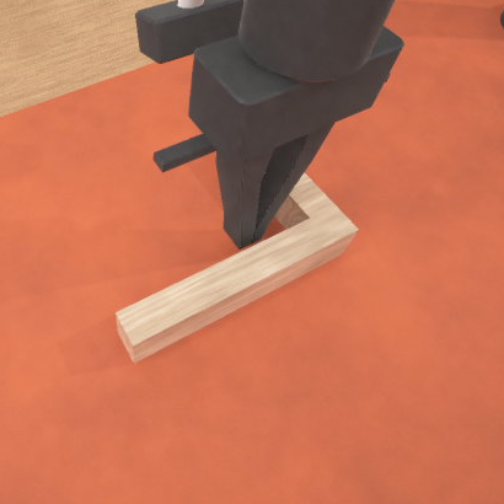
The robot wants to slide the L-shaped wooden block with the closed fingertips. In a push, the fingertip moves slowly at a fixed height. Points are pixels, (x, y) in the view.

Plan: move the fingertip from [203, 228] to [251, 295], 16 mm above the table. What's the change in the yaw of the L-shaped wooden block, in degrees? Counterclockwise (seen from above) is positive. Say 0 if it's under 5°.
12
